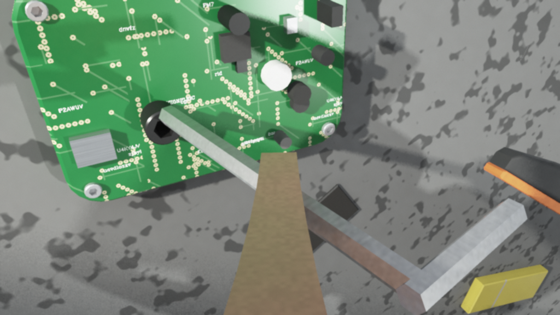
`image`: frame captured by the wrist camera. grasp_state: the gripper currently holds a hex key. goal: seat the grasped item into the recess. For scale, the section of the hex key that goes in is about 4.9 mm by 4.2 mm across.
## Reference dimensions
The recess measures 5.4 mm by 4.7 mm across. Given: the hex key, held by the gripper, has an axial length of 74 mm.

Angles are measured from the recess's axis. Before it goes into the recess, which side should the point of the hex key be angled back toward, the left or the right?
It should be angled back toward the right.

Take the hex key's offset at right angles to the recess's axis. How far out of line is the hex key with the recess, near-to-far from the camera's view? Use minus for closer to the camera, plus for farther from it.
-3.5 mm

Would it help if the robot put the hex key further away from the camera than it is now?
Yes

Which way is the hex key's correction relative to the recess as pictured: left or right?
Left
